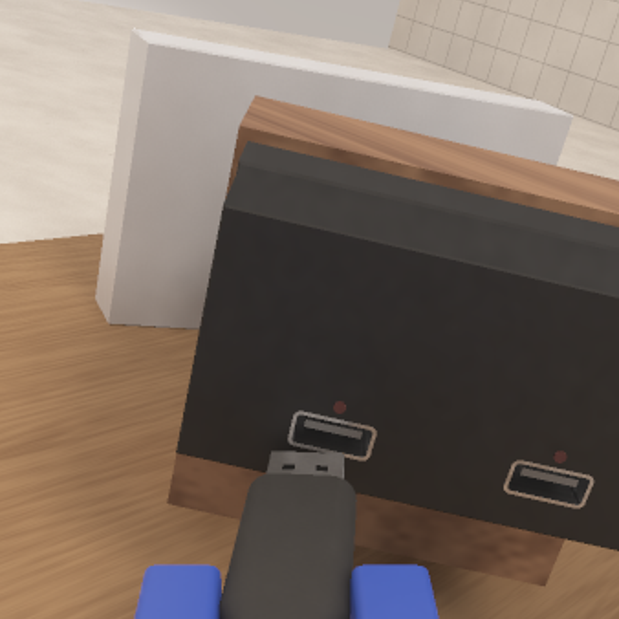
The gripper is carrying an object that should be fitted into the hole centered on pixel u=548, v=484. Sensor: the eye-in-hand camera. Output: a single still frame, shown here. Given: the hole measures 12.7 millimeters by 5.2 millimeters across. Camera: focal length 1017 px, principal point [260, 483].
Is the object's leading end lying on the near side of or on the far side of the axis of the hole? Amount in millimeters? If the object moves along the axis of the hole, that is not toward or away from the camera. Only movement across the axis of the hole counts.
near side, 11.9 mm

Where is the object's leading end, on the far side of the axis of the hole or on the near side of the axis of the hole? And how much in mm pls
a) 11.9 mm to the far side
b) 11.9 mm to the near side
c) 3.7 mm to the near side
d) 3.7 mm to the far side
b

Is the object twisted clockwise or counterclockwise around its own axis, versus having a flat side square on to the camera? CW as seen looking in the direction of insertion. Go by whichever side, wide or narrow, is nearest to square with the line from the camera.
counterclockwise

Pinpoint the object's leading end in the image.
[307, 463]

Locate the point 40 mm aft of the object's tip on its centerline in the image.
[285, 604]

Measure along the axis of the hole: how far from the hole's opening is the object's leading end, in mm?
2.9 mm

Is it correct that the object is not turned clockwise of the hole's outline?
Yes

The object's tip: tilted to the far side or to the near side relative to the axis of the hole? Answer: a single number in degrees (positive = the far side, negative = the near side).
1

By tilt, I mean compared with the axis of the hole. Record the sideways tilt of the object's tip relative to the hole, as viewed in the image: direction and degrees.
Right, 2°

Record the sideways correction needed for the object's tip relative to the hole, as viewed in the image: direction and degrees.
Left, 2°

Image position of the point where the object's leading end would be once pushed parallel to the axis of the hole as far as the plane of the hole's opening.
[308, 455]

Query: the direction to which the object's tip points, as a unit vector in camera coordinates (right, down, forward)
[0.11, -0.47, 0.87]

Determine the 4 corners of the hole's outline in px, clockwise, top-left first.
[516, 462], [591, 479], [579, 505], [506, 489]
